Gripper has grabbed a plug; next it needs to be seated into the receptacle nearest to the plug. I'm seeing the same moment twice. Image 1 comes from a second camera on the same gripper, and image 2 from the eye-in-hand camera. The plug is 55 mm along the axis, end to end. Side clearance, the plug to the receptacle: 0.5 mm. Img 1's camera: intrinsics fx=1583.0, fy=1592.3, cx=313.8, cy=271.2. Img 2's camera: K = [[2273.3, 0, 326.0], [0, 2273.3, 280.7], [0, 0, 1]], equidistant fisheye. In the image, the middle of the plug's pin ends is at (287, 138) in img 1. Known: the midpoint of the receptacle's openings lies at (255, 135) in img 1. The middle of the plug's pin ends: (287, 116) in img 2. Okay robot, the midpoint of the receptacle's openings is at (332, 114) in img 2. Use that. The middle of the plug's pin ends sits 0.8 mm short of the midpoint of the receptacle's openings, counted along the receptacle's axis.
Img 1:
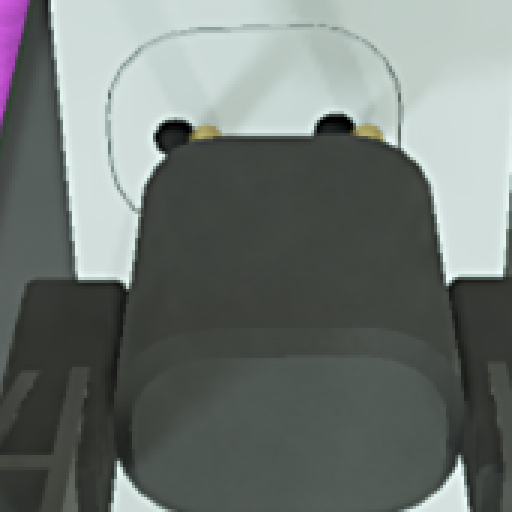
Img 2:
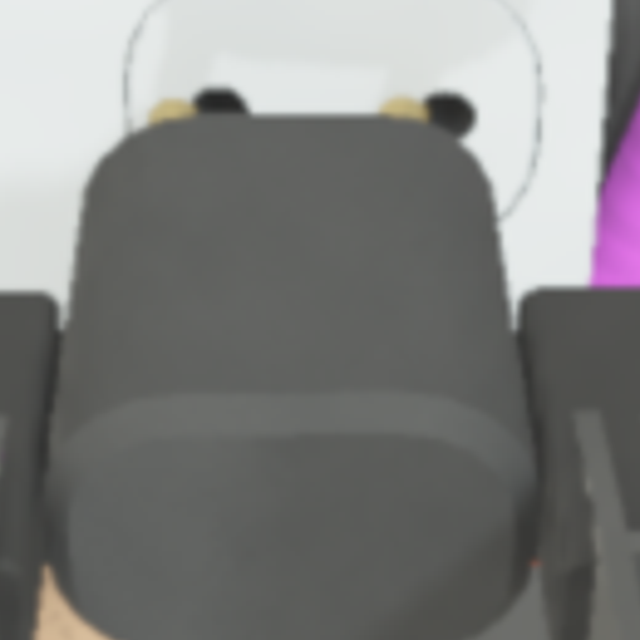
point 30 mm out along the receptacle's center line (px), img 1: (268, 276)
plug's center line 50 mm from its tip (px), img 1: (289, 407)
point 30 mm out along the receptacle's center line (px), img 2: (317, 324)
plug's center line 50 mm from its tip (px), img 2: (291, 501)
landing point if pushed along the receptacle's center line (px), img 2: (288, 111)
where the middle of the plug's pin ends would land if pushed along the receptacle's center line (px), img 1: (286, 135)
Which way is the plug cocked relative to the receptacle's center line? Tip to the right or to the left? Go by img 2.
left
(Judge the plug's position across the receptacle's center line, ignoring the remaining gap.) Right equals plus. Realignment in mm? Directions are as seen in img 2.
3.7 mm
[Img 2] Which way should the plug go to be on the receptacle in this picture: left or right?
right
